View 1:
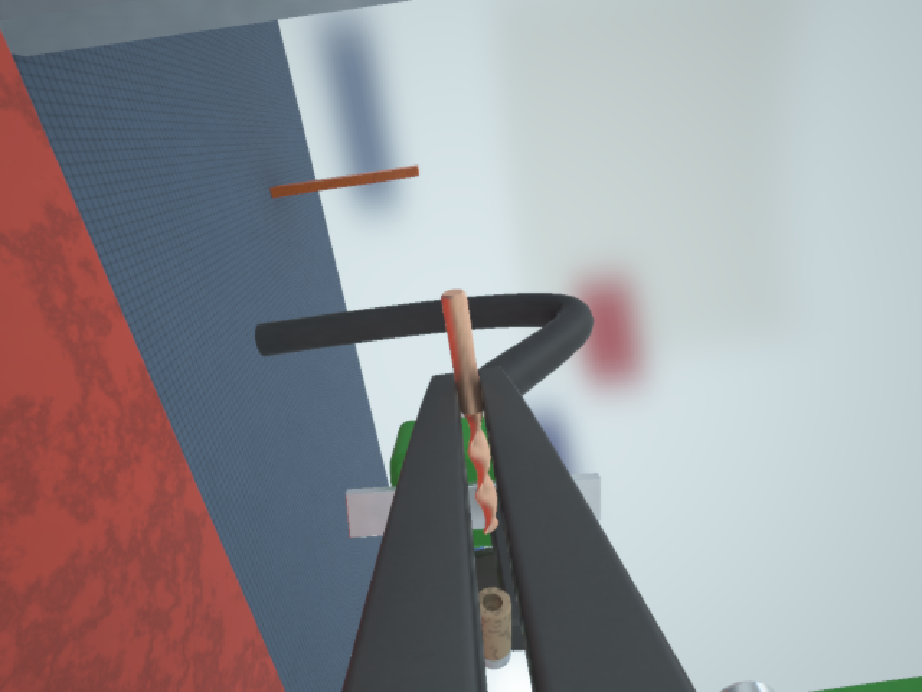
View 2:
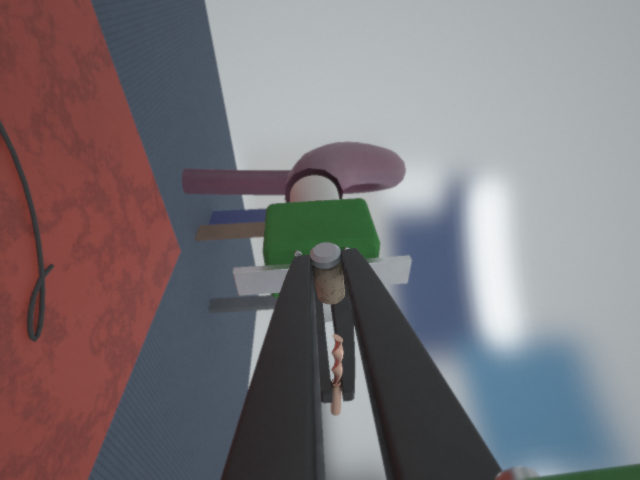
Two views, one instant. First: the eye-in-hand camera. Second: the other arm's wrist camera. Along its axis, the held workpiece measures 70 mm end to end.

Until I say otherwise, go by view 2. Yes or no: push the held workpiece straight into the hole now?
No. Swing the held workpiece's rear end 6° to the right, pivoting on its leading end. Then push it straight in.
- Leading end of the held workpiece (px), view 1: (490, 527)
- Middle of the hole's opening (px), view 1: (492, 602)
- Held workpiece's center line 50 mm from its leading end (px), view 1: (465, 369)
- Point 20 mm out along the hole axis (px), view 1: (491, 552)
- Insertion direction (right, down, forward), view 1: [0.04, 0.92, 0.39]
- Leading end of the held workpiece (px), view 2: (337, 337)
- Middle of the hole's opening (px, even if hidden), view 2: (331, 294)
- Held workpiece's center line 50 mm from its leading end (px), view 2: (336, 393)
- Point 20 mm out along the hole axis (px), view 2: (335, 325)
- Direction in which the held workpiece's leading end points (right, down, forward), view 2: [-0.01, -0.79, -0.61]
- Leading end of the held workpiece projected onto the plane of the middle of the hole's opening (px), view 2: (331, 294)
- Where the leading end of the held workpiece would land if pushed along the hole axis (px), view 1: (492, 602)
